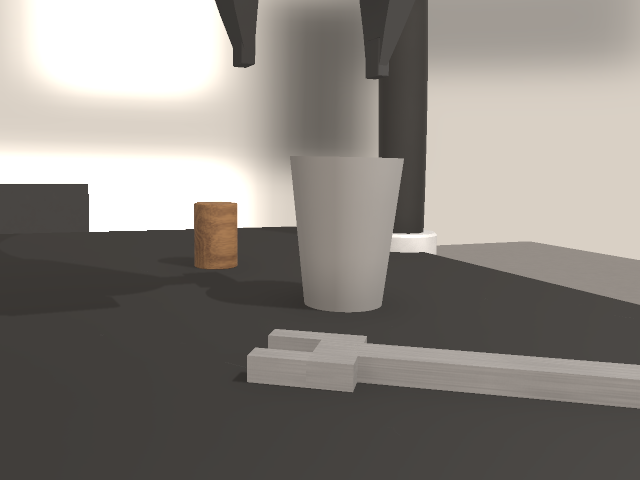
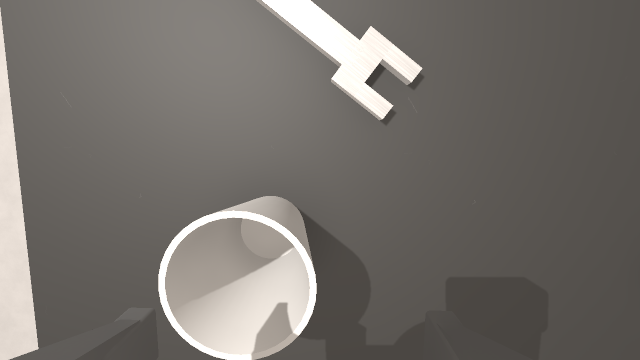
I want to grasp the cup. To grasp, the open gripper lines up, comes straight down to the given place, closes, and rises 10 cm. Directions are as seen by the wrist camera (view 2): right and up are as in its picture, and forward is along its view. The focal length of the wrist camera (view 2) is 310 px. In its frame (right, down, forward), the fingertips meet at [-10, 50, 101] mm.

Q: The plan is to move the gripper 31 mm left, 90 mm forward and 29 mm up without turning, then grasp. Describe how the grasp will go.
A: It's held firmly, and lifts cleanly.

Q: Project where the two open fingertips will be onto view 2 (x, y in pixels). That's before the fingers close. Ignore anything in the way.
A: [183, 214] and [324, 215]

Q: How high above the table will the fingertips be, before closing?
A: 68 mm

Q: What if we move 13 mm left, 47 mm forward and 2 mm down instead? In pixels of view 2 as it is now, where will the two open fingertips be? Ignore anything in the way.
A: [182, 288] and [363, 290]

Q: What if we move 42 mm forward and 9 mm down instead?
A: [205, 308] and [393, 310]

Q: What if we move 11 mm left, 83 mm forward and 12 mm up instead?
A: [212, 243] and [358, 244]

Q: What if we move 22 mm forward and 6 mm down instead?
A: [186, 319] and [405, 322]
